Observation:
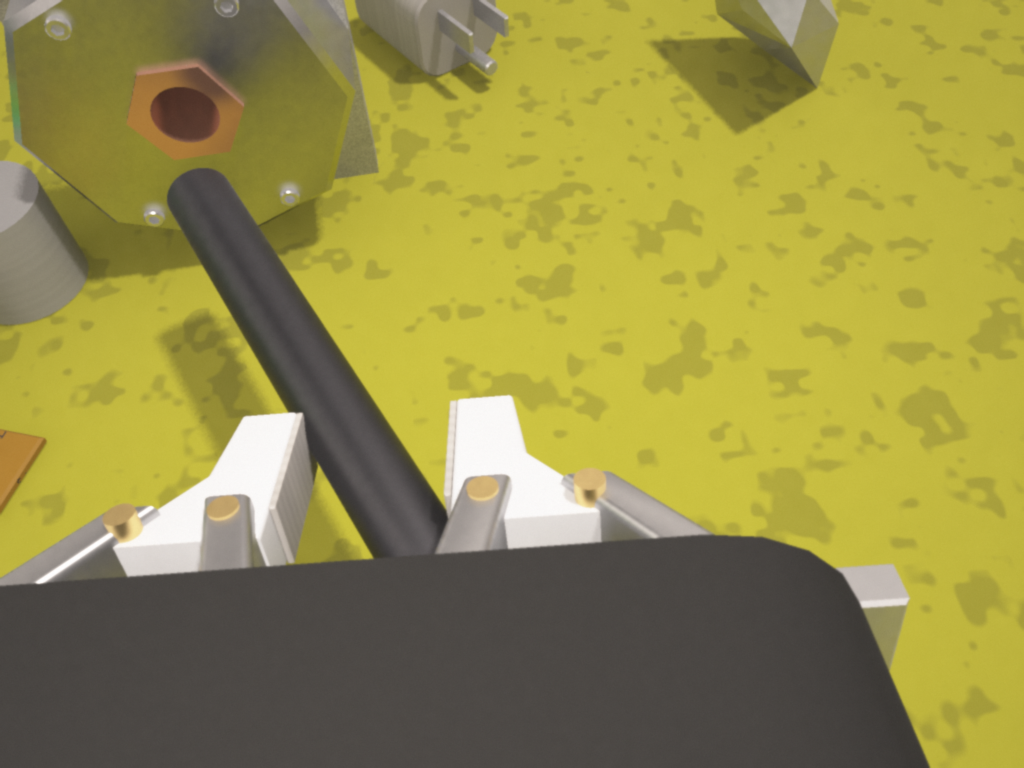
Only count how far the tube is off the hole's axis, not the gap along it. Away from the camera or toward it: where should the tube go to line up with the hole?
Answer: Toward it

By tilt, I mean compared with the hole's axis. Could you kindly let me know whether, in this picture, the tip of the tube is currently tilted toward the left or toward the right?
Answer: The tip is tilted toward the left.

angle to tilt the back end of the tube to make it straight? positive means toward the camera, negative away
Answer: -8°

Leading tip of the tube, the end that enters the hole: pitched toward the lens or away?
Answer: Away

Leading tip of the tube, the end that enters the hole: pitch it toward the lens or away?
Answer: Toward the lens

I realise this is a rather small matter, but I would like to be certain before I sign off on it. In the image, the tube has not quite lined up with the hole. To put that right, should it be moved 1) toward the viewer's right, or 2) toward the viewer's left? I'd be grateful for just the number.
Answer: 2

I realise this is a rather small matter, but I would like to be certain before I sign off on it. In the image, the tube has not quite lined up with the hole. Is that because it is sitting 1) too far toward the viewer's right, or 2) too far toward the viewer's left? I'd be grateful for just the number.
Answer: 1
